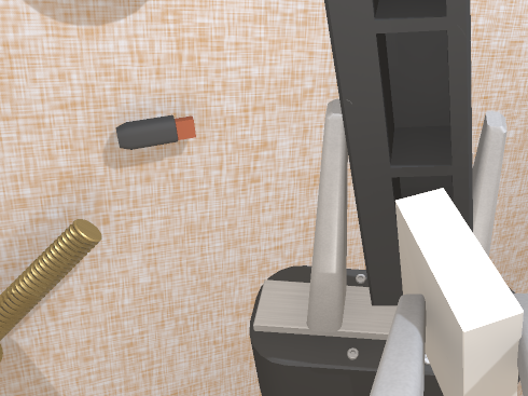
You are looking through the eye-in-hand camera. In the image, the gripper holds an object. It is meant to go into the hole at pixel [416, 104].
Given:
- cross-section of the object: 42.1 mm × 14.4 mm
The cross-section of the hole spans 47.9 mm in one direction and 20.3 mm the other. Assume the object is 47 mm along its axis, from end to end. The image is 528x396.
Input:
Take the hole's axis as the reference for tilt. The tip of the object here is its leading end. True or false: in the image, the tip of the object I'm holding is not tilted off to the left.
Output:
False
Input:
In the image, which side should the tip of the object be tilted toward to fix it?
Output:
Right
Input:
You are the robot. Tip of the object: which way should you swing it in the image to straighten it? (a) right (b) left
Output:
a
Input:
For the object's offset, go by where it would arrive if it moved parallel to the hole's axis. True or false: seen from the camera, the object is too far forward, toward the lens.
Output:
False
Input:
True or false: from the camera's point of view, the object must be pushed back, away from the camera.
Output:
False
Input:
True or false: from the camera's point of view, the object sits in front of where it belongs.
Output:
False
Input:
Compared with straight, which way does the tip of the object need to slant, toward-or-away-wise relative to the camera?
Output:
Toward the camera
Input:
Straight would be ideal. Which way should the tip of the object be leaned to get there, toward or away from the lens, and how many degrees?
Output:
Toward the lens, 2°
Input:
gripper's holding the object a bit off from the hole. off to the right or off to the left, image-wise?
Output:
to the right
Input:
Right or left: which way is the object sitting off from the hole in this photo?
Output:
right
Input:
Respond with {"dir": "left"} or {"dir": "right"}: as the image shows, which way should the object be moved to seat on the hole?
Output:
{"dir": "left"}
